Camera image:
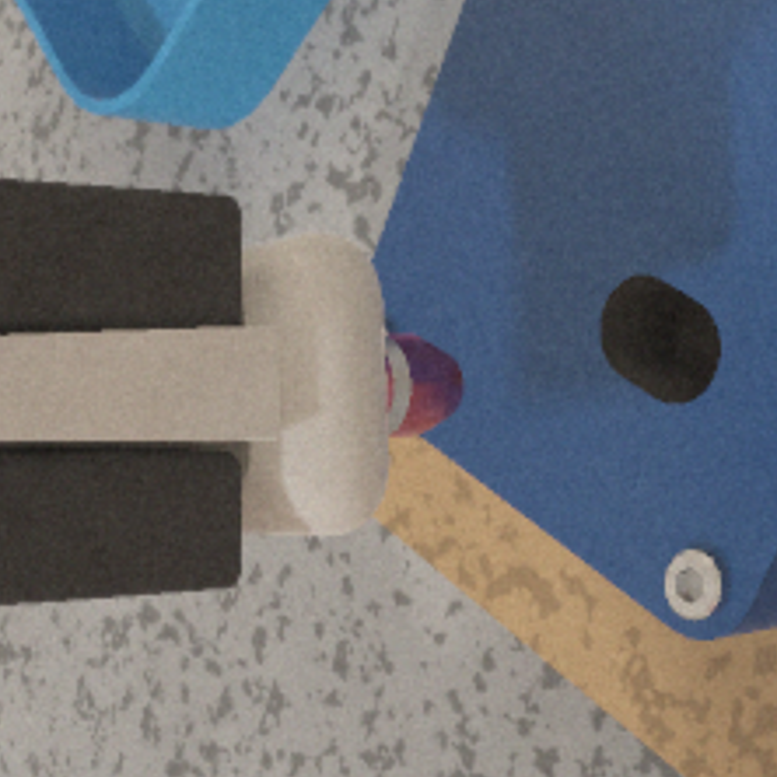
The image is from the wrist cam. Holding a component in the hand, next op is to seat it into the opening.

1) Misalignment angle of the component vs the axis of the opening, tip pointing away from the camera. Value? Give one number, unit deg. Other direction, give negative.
-3

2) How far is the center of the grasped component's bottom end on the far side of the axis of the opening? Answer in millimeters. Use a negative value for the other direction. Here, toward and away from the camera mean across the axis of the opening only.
5.2

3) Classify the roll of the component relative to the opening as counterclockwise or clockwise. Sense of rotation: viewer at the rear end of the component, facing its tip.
Counterclockwise

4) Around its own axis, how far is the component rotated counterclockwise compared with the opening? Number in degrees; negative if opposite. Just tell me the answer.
30
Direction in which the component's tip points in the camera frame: [0.79, -0.02, 0.62]

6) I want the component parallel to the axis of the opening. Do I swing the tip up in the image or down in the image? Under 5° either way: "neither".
neither

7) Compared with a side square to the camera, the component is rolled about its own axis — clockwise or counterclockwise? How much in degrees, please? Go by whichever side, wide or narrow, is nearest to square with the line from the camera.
2° counterclockwise
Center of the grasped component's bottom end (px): [428, 386]
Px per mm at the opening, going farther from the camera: 8.6
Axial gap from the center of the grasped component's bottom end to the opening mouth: 25.0 mm
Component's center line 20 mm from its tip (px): [234, 389]
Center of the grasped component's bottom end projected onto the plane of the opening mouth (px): [612, 390]
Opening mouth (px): [658, 339]
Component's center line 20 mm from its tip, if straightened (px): [242, 382]
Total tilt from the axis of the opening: 3°
